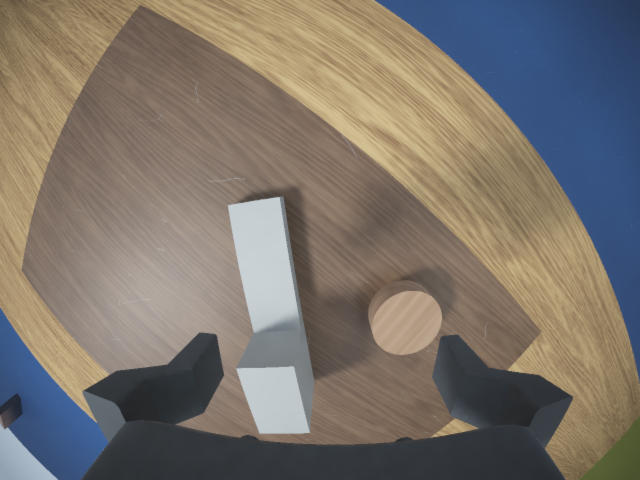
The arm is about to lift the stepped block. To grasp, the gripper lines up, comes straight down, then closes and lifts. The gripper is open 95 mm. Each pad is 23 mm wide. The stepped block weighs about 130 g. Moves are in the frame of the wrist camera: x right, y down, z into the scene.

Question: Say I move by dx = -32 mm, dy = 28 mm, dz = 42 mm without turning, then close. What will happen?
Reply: It's held firmly, and lifts cleanly.

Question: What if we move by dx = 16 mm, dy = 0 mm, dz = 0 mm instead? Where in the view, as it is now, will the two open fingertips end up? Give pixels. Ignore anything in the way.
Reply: (255, 359) and (467, 354)

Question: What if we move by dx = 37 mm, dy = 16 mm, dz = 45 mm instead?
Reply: (308, 354) and (460, 348)
